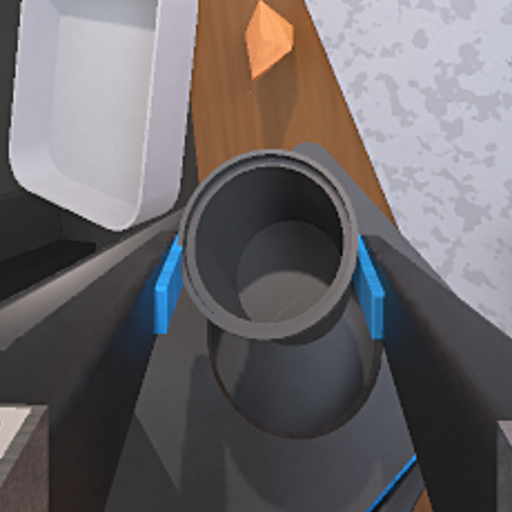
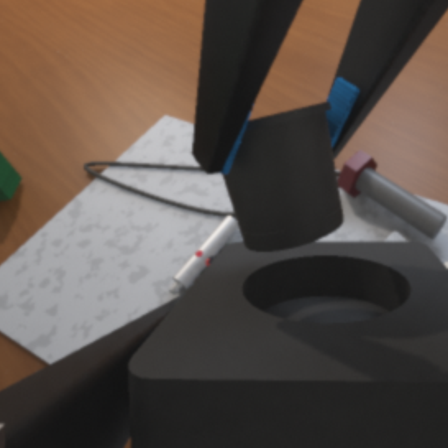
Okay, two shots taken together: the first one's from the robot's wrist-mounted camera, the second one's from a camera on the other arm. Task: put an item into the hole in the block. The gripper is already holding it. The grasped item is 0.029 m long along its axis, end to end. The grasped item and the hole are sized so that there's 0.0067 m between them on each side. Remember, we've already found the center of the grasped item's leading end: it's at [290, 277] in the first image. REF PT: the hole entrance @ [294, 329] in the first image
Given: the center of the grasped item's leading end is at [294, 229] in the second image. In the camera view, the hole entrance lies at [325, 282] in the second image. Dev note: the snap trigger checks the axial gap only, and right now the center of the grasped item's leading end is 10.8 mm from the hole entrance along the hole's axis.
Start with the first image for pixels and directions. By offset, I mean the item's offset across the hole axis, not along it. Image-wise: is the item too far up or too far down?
Too far up
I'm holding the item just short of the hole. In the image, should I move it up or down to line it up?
down
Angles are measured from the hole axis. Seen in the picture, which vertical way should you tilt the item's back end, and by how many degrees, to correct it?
Down, 7°
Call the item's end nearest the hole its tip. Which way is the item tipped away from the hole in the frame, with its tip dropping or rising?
dropping
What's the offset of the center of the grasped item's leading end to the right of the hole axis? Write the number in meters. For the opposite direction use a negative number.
-0.001
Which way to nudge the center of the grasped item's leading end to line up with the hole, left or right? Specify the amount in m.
0.001 m right
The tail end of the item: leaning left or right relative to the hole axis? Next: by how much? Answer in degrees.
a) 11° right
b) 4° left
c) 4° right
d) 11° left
d
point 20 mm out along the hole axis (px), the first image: [298, 325]
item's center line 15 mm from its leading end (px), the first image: [278, 257]
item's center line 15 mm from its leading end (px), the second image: [280, 170]
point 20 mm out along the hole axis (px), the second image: [324, 196]
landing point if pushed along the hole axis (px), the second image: [295, 273]
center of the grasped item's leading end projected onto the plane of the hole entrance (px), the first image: [289, 283]
